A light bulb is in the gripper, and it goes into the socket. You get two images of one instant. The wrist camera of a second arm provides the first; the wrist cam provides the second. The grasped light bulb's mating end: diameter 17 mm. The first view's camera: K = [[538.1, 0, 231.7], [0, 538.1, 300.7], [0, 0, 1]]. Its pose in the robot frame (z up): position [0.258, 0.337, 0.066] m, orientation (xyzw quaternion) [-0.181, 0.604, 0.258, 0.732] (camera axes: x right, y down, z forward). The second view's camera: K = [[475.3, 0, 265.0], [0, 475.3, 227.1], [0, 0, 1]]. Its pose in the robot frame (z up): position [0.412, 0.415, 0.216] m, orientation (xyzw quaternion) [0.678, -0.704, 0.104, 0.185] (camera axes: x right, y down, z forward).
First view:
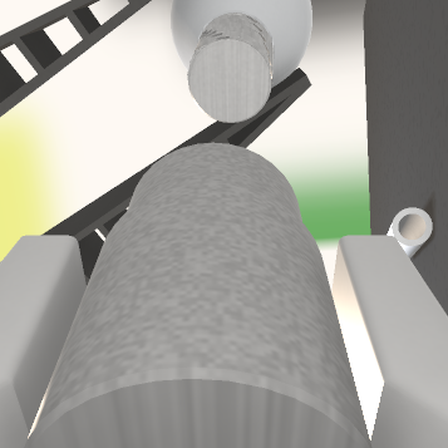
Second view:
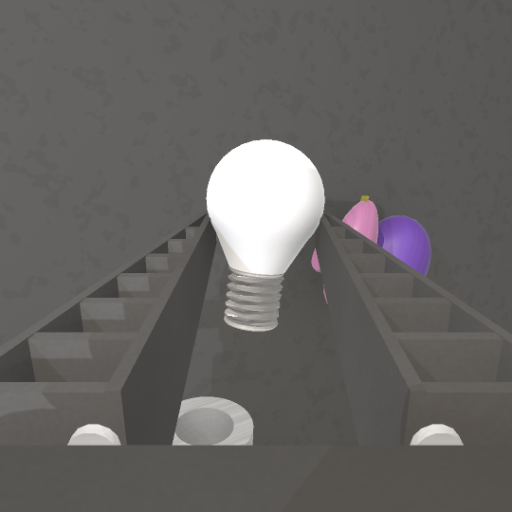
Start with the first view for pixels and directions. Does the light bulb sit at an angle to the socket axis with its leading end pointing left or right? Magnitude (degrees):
4° left
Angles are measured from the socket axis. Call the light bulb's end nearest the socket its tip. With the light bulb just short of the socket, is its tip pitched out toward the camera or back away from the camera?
Back away from the camera
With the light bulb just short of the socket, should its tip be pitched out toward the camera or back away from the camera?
Out toward the camera
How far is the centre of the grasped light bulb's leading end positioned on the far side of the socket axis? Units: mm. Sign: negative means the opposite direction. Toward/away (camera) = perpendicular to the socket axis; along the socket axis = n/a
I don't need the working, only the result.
-16
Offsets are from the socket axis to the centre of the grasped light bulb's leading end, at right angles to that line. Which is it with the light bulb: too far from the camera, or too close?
Too close to the camera, 16 mm.
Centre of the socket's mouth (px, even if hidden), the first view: (214, 227)
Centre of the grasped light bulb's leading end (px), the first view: (229, 84)
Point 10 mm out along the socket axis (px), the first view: (216, 201)
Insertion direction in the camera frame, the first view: [0.00, 0.58, -0.81]
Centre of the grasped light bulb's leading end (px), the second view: (250, 322)
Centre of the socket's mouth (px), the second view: (204, 425)
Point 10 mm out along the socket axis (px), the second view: (204, 395)
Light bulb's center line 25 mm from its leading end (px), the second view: (260, 241)
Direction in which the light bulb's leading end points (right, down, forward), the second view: [-0.12, 0.99, 0.11]
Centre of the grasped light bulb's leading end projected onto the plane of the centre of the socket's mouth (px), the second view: (247, 405)
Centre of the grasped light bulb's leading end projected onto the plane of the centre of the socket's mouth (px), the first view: (228, 132)
